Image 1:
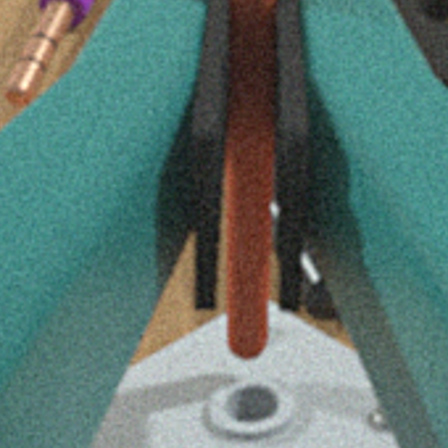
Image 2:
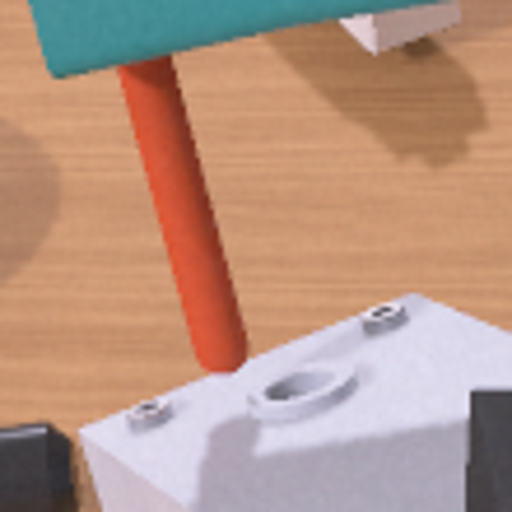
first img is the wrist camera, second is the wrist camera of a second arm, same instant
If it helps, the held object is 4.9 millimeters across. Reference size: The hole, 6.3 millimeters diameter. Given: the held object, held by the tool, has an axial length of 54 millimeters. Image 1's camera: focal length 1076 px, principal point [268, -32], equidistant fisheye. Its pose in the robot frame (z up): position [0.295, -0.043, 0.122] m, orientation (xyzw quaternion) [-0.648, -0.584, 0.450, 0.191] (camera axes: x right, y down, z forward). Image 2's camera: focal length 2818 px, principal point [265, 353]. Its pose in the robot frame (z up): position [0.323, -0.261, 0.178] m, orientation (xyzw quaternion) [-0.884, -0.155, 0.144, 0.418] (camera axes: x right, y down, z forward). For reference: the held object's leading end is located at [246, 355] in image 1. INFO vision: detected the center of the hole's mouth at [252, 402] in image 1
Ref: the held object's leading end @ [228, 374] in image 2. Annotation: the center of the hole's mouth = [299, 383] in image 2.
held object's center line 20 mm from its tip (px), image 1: [249, 212]
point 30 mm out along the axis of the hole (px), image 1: [219, 181]
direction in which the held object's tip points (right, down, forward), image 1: [-0.02, 0.95, 0.31]
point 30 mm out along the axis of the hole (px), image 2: [204, 62]
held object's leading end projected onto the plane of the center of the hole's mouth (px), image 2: [235, 395]
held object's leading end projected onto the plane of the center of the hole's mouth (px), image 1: [248, 369]
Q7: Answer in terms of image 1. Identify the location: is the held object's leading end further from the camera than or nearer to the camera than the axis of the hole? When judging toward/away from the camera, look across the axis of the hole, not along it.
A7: further
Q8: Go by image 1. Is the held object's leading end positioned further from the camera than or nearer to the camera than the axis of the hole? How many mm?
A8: 6.1 mm further
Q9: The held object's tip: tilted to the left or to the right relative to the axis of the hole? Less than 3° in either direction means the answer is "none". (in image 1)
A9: left
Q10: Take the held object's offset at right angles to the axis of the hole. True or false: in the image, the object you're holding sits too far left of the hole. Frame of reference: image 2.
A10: True
